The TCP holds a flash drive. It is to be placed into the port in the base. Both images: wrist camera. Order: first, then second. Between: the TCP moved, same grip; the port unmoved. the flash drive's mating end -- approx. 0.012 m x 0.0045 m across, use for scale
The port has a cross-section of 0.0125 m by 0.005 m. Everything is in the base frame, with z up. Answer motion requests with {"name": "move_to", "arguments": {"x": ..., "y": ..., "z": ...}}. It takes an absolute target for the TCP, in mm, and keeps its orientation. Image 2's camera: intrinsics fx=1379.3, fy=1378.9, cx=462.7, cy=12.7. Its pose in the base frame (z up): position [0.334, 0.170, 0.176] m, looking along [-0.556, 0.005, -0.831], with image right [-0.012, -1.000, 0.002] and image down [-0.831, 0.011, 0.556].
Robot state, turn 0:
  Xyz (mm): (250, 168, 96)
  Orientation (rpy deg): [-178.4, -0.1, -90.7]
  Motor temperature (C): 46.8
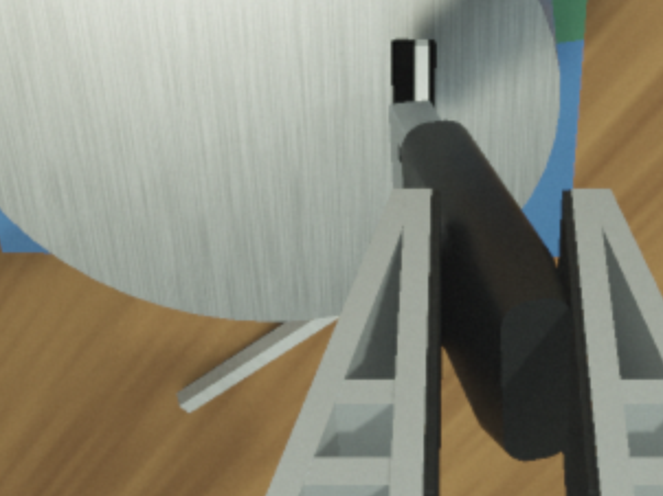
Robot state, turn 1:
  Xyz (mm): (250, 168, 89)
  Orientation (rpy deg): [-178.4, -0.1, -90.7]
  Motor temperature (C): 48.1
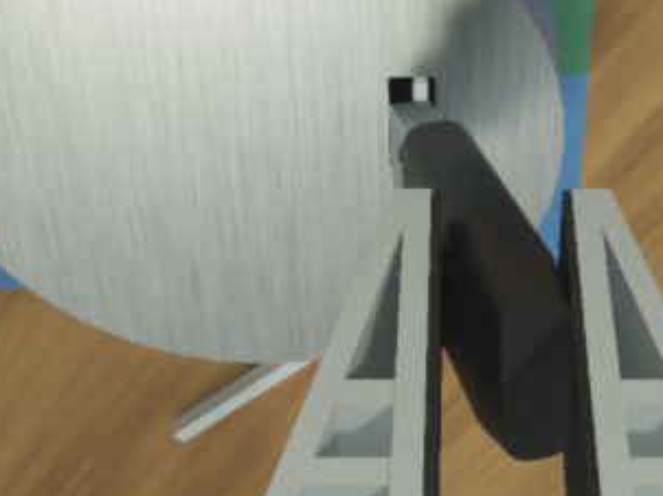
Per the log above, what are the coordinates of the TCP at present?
(250, 168, 89)

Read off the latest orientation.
[-178.4, -0.1, -90.7]

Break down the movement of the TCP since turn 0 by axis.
(0, 0, -7)

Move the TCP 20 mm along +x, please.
{"name": "move_to", "arguments": {"x": 270, "y": 168, "z": 89}}
